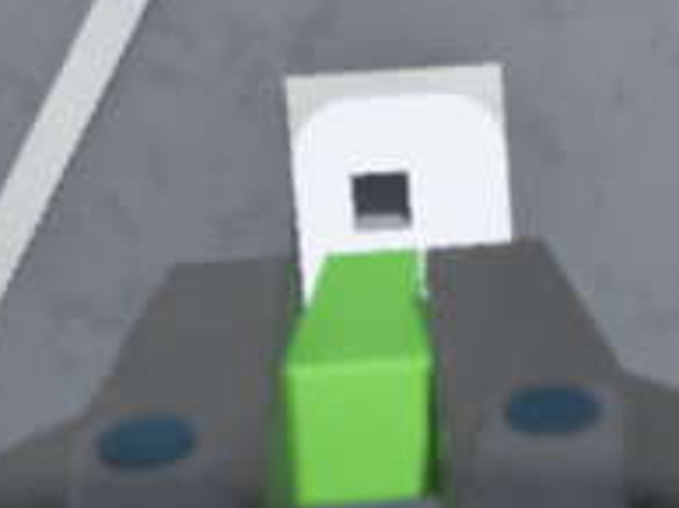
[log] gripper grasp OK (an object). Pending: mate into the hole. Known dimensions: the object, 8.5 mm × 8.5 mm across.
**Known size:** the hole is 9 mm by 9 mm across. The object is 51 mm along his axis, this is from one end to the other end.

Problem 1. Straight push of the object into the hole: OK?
Yes. It's lined up and straight, so guide it straight in.
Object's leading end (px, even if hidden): (375, 295)
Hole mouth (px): (381, 201)
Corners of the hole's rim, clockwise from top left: (348, 173), (409, 169), (413, 229), (353, 233)
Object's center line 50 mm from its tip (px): (363, 431)
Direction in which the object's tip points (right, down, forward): [-0.07, -0.16, 0.98]

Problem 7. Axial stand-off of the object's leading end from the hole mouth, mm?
Can't tell exactly from nearly end-on: probably 83 to 106 mm. A look from the side would help.
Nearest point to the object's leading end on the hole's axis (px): (376, 297)
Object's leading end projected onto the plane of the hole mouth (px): (380, 200)
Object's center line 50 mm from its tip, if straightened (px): (368, 430)
